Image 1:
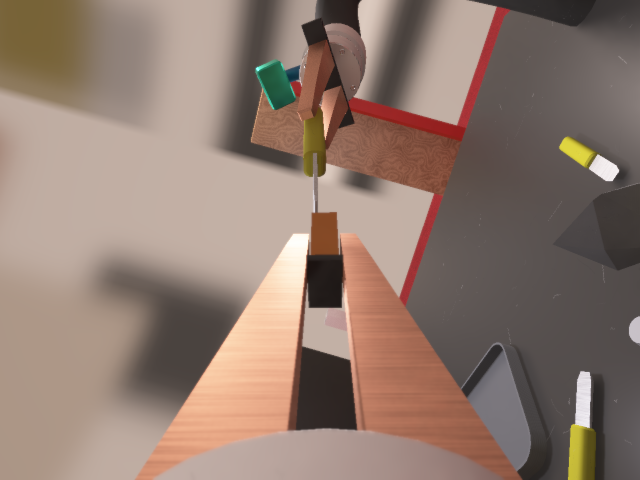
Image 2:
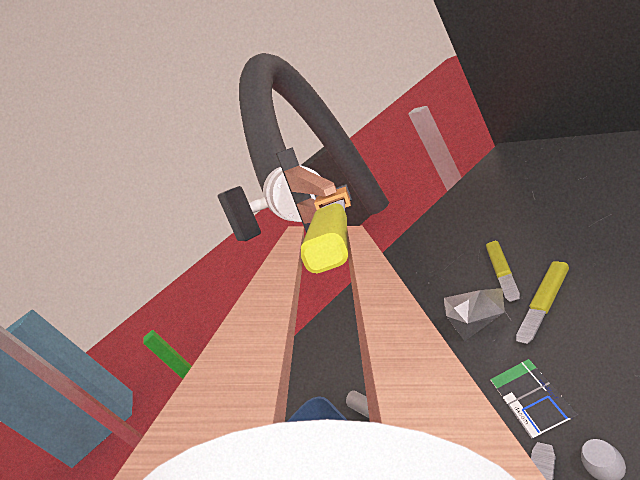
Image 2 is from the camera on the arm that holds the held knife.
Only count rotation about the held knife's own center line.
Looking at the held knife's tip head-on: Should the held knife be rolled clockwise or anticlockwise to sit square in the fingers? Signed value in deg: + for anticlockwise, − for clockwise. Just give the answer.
21

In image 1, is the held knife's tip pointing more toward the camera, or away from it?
toward
